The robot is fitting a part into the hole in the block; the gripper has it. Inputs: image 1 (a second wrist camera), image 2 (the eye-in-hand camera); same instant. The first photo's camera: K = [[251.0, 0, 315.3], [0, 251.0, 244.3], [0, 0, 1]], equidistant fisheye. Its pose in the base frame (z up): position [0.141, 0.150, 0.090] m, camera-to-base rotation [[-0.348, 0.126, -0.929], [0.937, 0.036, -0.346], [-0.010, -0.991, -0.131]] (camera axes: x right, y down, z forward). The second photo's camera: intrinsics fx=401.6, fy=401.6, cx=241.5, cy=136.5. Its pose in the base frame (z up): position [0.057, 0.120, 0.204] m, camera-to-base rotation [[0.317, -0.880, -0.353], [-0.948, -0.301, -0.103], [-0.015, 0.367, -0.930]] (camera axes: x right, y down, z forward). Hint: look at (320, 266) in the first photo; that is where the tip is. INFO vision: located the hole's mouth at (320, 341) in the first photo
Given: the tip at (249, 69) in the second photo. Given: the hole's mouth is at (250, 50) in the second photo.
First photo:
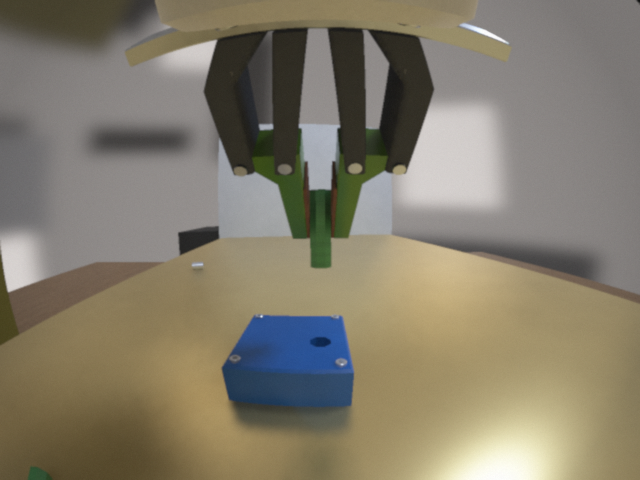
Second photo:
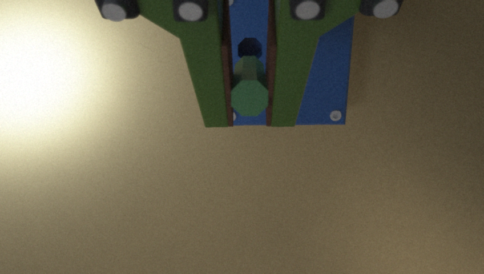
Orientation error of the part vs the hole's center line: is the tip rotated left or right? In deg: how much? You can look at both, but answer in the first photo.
0.1 deg right
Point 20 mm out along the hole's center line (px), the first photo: (320, 307)
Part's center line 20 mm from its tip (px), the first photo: (320, 224)
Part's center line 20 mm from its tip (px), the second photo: (249, 83)
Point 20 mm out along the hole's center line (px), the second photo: (250, 58)
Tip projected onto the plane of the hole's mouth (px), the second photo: (249, 50)
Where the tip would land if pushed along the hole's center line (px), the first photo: (321, 341)
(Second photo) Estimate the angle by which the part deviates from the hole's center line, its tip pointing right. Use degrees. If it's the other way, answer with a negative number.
-0.1
